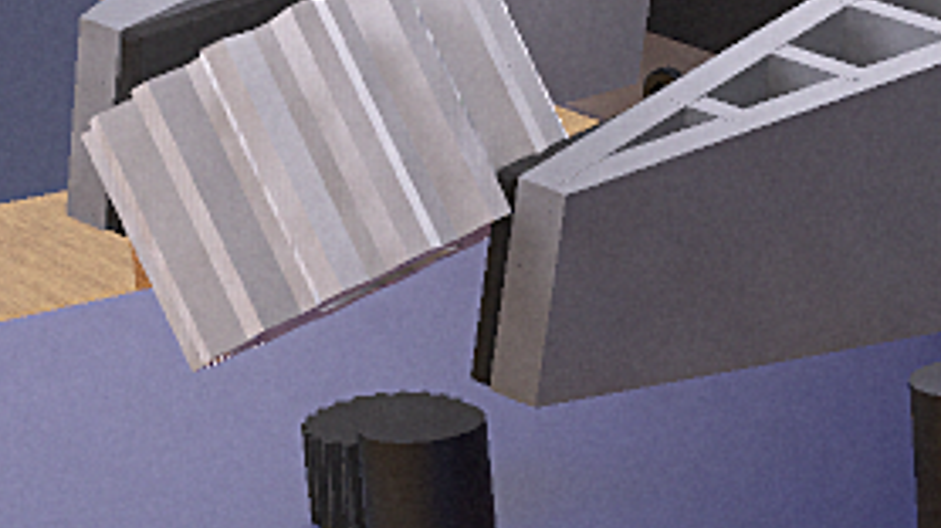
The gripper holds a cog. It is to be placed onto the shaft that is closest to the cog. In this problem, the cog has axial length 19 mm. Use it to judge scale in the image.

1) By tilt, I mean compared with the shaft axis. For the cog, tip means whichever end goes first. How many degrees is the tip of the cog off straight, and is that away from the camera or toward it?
17°, toward the camera
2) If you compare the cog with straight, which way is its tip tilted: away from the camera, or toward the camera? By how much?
Toward the camera, 17 degrees
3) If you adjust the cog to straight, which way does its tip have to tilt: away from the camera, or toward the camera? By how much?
Away from the camera, 17 degrees
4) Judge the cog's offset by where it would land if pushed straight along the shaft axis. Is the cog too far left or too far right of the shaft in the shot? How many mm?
Left, 1 mm
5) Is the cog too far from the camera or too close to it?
Too close to the camera, by 4 mm.
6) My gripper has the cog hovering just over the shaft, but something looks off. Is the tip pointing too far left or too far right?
Too far right.
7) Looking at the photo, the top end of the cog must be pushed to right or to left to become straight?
right
